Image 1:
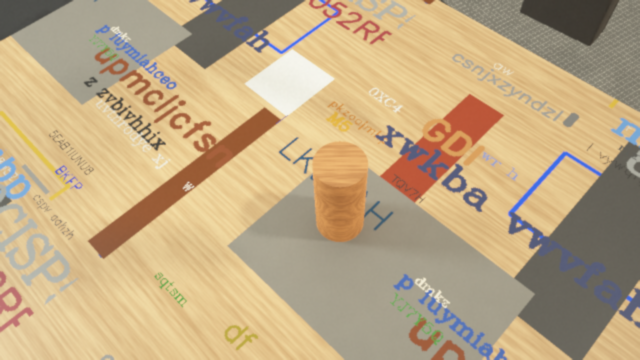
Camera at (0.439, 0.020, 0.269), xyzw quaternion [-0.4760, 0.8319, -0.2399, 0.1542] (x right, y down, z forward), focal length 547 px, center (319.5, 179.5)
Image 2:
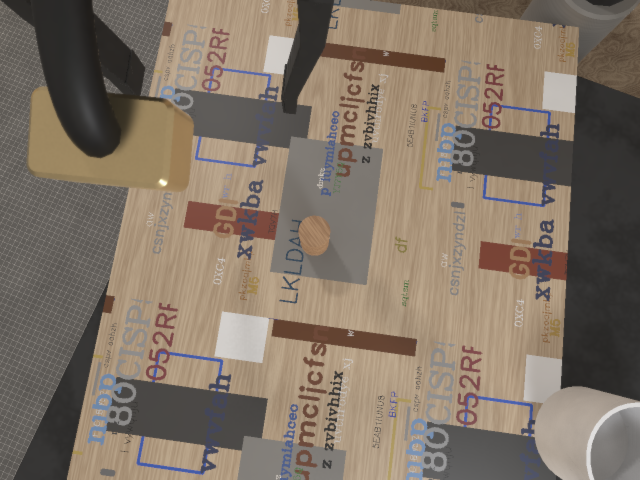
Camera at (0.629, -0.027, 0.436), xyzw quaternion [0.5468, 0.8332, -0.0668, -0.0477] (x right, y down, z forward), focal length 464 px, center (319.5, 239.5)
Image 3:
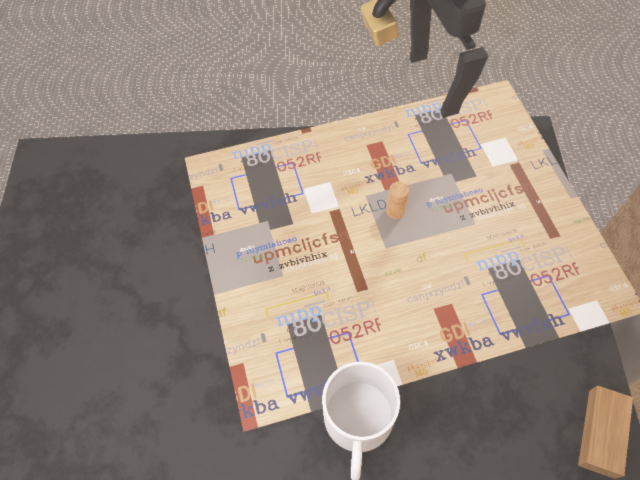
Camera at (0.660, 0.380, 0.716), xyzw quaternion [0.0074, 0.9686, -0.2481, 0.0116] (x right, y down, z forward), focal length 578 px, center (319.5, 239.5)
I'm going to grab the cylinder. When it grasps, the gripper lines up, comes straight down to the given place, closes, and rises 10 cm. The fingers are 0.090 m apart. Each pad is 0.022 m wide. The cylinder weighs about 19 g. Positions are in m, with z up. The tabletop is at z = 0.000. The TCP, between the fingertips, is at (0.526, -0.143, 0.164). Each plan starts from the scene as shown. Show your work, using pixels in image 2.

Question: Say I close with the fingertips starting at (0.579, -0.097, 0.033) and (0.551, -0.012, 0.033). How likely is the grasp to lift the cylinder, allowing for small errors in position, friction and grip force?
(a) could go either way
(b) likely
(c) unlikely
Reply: Open fingertips: (266, 231) and (368, 241)
Their height above the table: 0.033 m
Way in: clear.
The fingers overlap it by 0.023 m from their tips.
Width at the pads: 0.026 m
Once gripped, the pads press on it head-on.
Weight: about 19 g
Center of mass: (314, 236), 0.001 m horizontally from the middle of where it's gripped
The pads can hold that.
Answer: b

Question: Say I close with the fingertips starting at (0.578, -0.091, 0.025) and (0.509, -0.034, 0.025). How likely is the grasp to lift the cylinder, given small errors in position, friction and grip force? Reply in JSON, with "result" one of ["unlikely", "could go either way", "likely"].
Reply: Open fingertips: (274, 235) and (363, 191)
Their height above the table: 0.025 m
Way in: clear.
The fingers overlap it by 0.031 m from their tips.
They only catch its edge, so the first finger pushes it aside.
Answer: {"result": "unlikely"}

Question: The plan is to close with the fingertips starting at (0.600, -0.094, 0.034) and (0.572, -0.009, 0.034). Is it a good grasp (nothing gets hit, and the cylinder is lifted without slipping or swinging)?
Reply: Open fingertips: (260, 254) and (362, 264)
Their height above the table: 0.034 m
Way in: clear.
The fingers overlap it by 0.022 m from their tips.
They meet a corner or a slope.
That's too steep for friction to hold.
Answer: No.

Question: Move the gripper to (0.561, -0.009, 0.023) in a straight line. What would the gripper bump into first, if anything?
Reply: Path of the gripper's tip: (213, 90) to (365, 253)
Height above the table: 0.164 m to 0.023 m
After 0.171 m, a finger hits the cylinder at (299, 233).
Answer: The cylinder

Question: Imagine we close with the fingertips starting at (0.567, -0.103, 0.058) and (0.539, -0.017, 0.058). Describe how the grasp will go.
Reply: Open fingertips: (263, 210) and (370, 221)
Their height above the table: 0.058 m
Way in: clear.
Between the pads: nothing. They close 0.002 m short of it.
Answer: The fingers miss it, and close on air.

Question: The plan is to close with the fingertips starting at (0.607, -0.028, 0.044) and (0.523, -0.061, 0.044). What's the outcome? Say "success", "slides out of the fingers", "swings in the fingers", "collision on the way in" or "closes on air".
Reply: Open fingertips: (326, 291) and (330, 188)
Their height above the table: 0.044 m
Way in: clear.
The fingers overlap it by 0.012 m from their tips.
Width at the pads: 0.026 m
Once gripped, the pads press on it about 10° from head-on.
Weight: about 19 g
Center of mass: (314, 236), 0.008 m horizontally from the middle of where it's gripped
The pads can hold that.
Answer: success

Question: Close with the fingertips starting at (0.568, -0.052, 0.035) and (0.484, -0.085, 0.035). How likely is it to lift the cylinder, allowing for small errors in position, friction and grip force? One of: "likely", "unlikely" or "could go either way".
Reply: Open fingertips: (319, 240) and (322, 142)
Their height above the table: 0.035 m
Way in: a finger hits the cylinder at (306, 236).
Answer: unlikely

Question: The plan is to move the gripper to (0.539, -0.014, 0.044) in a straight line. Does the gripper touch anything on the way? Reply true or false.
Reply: Path of the gripper's tip: (213, 90) to (373, 225)
Height above the table: 0.164 m to 0.044 m
After 0.160 m, a finger hits the cylinder at (307, 223).
Answer: true
